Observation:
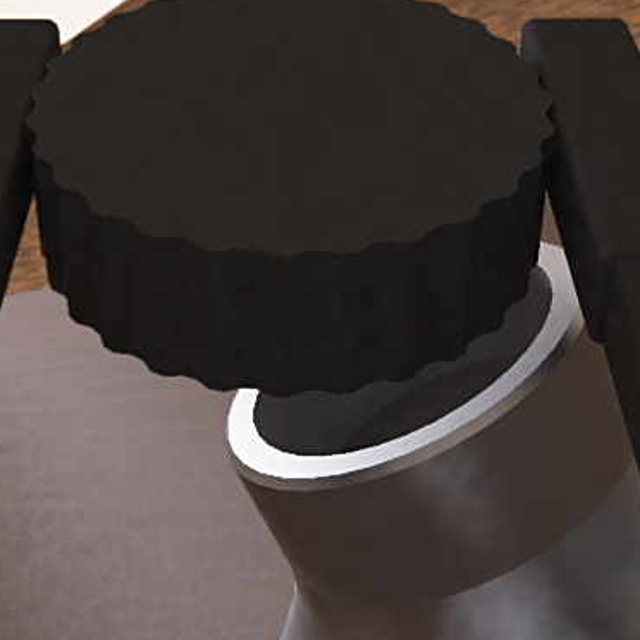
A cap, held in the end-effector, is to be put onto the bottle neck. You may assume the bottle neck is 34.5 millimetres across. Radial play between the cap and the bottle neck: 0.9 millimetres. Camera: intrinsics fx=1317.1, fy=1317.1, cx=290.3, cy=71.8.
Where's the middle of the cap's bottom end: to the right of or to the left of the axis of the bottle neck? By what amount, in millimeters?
3 mm left
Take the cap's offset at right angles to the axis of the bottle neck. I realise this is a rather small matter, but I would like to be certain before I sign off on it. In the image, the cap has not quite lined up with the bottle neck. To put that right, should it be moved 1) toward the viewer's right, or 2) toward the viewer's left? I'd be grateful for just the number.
1
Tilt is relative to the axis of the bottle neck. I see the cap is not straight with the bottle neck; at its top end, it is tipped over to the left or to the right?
It is tipped to the right.
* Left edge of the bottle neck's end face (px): [229, 438]
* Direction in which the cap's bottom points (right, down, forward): [0.00, 0.86, 0.50]
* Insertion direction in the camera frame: [0.45, 0.86, 0.23]
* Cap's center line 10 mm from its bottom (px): [290, 121]
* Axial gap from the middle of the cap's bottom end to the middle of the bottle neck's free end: 14 mm
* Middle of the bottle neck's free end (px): [399, 346]
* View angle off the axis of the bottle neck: 64°
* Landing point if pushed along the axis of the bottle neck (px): [364, 360]
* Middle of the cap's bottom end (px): [290, 221]
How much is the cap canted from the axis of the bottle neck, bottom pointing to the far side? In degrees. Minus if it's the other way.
21
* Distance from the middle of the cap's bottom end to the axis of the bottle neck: 3 mm
